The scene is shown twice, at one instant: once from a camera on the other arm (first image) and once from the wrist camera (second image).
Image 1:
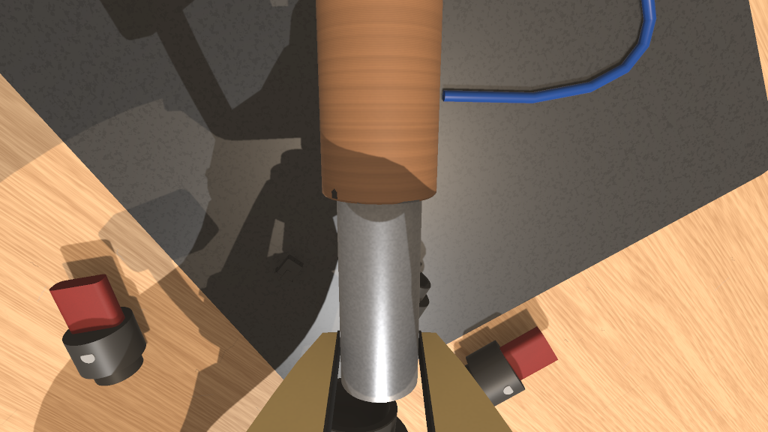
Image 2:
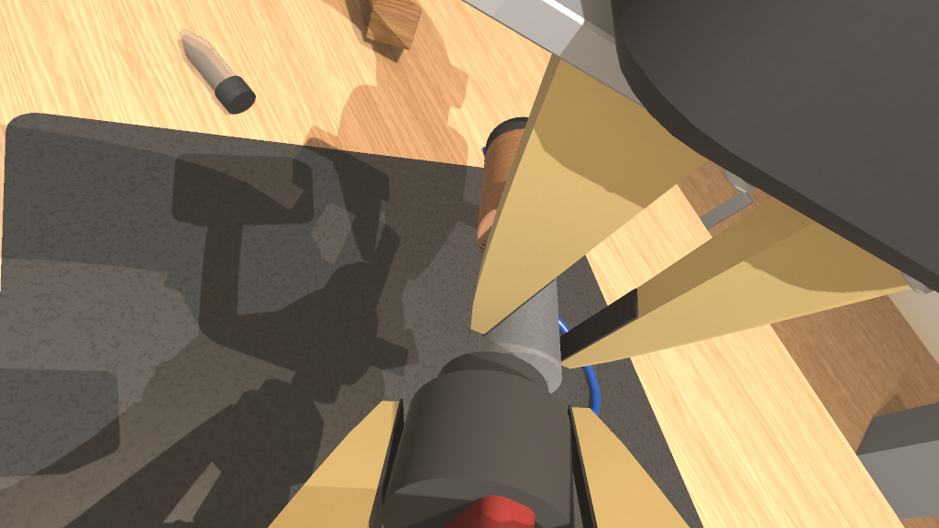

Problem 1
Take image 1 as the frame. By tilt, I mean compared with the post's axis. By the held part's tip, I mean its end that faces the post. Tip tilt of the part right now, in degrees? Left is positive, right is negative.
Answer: -6°
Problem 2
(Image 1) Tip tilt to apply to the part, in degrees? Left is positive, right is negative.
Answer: +6°
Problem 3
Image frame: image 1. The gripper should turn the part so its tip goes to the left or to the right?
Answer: So the tip goes to the left.
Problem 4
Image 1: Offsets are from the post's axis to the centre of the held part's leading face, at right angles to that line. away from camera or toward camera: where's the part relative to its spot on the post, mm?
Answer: toward camera, 1.1 mm
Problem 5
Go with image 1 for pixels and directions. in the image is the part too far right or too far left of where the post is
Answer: too far left
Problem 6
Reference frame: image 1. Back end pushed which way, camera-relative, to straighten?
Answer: Away from the camera.
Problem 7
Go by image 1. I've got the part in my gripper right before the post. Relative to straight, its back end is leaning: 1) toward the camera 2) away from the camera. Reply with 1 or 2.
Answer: 1
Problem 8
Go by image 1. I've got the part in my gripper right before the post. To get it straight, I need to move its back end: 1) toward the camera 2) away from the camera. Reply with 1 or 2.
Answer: 2
